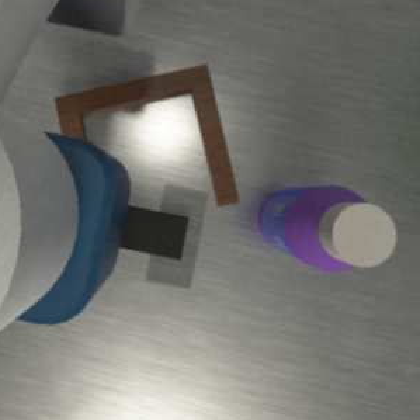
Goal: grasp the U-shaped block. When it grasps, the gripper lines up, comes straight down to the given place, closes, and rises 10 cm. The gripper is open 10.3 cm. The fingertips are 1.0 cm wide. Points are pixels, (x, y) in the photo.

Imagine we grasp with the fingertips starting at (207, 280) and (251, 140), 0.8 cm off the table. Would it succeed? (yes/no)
no
